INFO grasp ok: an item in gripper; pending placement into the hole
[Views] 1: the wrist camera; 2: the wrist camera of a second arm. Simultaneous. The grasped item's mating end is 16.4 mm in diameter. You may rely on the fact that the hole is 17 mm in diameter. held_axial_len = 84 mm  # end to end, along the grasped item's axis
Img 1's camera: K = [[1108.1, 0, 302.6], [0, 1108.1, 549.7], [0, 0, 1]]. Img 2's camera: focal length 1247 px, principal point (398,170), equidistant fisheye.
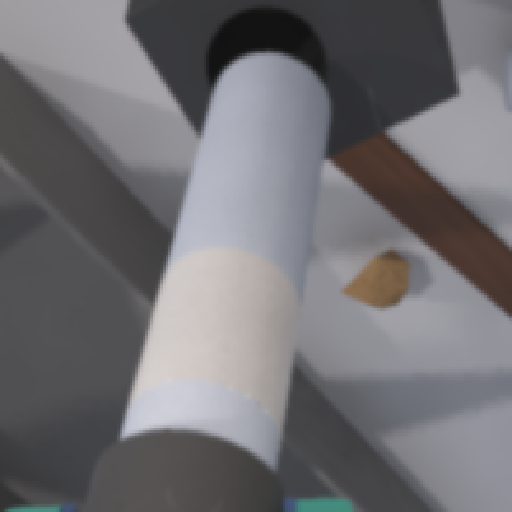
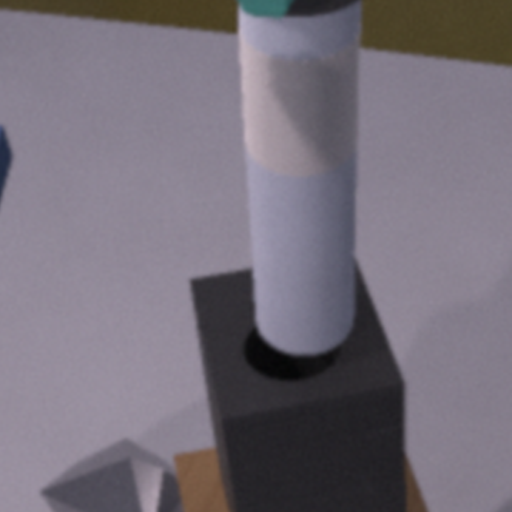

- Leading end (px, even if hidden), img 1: (272,105)
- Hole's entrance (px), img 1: (266,68)
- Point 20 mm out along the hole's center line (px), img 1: (264,141)
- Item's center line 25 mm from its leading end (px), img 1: (248,217)
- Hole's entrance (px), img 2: (292,346)
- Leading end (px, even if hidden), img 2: (305,320)
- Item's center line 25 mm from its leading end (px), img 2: (302,216)
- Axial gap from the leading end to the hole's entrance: 6 mm
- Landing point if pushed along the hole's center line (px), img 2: (306,345)
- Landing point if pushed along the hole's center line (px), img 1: (272,85)
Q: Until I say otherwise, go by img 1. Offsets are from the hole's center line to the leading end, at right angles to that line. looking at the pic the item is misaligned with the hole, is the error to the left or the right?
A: to the right
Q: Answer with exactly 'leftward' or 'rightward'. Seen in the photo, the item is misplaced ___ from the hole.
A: rightward
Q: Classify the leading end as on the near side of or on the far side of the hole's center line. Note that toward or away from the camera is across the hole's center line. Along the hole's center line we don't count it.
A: Far side
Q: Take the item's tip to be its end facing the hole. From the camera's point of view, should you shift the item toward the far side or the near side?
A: The near side
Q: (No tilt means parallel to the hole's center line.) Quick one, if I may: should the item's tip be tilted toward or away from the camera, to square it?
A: Away
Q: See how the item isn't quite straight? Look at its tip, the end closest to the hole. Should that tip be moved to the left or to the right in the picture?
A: Left
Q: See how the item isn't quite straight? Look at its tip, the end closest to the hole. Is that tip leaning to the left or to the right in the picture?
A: Right
